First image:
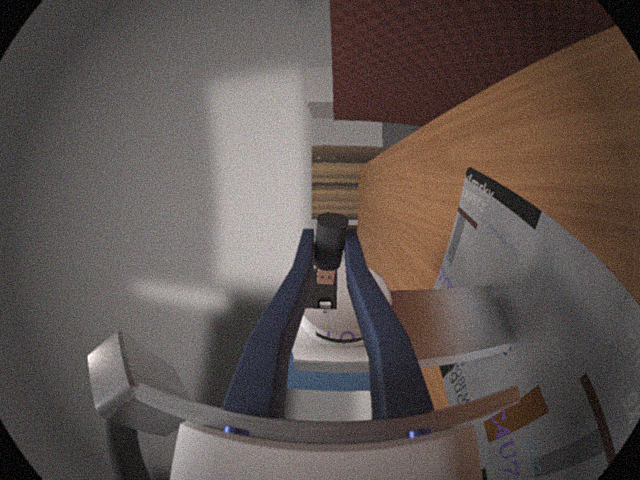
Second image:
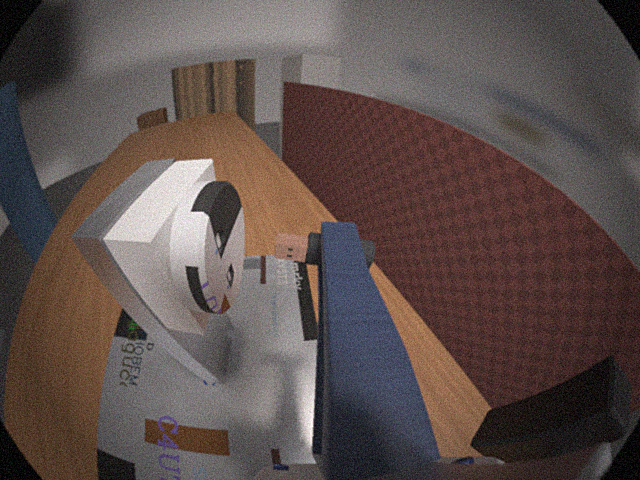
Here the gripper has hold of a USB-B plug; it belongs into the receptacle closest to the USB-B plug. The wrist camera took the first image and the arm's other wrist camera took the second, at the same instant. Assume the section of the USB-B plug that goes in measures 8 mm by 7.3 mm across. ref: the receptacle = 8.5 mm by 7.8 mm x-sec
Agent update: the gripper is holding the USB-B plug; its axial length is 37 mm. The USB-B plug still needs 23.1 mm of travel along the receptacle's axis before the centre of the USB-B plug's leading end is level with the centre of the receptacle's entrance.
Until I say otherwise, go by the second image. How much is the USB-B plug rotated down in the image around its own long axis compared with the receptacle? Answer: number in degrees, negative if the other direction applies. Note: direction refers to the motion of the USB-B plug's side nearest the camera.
+2
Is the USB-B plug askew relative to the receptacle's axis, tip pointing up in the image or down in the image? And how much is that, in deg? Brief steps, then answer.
Tip at [276, 244]
30 mm back along its center line: [351, 253]
If it were straight, that would be at [353, 246]
The difference has a component of 7.1 px down in the image
At about 2.52 px/mm, that's 7.1 / 2.52 = 2.8 mm
Its back end leans asin(2.8 / 30) = 5° that way, so its tip points up in the image
=> up, 5°
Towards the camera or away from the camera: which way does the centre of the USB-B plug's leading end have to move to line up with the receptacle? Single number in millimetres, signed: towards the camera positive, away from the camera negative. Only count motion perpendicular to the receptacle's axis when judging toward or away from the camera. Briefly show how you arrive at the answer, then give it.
The second image: tip at [276, 244], receptacle at [220, 239]
The first image: tip at [324, 278], receptacle at [325, 302]
Let g be the gap along the axis, d the offset away from the second image's camera, and s the offset downward in the second image
s ≈ 0.7 mm
In the second image it looks 21.4 mm out along the axis: 0.94 g + 0.35 d = 21.4
In the first image it looks 0.0 mm across the axis (right is positive): 0.72 d + 0.7 s = 0.0
Solving: g = 23.0 mm, d = -0.7 mm
=> -0.7
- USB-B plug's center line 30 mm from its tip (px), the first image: [331, 234]
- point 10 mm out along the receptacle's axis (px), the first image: [325, 292]
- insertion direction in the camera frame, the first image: [0.02, 0.78, 0.63]
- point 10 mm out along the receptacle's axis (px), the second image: [243, 240]
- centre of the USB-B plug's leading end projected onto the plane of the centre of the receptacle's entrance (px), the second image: [219, 241]
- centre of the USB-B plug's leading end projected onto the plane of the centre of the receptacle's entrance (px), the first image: [325, 304]
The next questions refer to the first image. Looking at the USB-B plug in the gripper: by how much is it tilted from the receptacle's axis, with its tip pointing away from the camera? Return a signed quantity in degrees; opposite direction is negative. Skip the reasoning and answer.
+2
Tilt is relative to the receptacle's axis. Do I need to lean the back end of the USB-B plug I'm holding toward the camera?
No.
